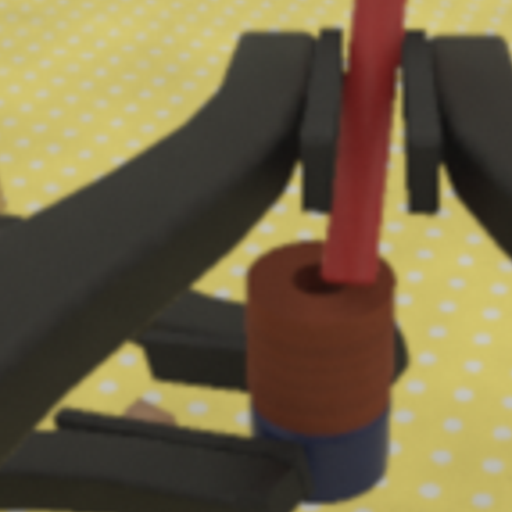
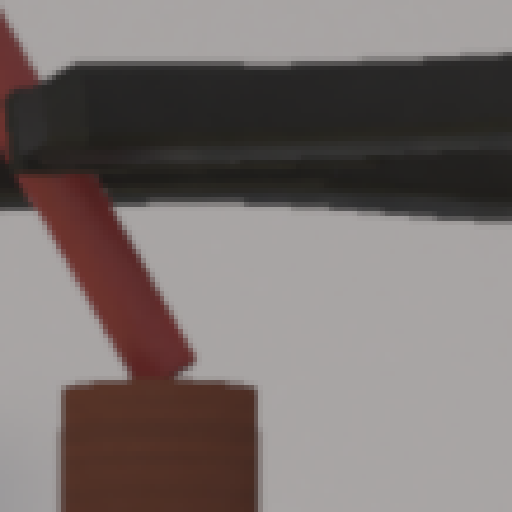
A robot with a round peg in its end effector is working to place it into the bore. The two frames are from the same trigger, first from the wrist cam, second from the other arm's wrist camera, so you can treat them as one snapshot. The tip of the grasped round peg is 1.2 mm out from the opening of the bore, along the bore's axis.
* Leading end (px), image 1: [347, 281]
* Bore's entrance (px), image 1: [320, 279]
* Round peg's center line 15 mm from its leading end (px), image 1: [366, 120]
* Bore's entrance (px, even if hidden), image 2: [159, 390]
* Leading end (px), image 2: [169, 378]
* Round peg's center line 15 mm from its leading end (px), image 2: [70, 200]
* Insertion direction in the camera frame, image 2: [0.00, 1.00, -0.06]
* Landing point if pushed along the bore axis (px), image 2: [169, 395]
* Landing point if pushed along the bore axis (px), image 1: [347, 292]
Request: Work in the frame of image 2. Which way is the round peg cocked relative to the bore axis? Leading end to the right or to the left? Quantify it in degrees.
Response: 29° right
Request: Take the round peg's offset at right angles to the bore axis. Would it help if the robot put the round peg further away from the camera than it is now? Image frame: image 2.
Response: No
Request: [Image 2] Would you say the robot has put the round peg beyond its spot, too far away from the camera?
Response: Yes
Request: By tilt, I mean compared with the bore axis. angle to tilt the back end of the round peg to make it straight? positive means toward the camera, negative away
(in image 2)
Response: -9°
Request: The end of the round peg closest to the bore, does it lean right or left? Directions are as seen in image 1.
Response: It leans left.
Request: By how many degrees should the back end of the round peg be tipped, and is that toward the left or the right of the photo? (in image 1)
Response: 6°, toward the left.
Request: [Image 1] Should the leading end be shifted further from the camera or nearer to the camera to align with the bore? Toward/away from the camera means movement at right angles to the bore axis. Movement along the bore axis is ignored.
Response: Further
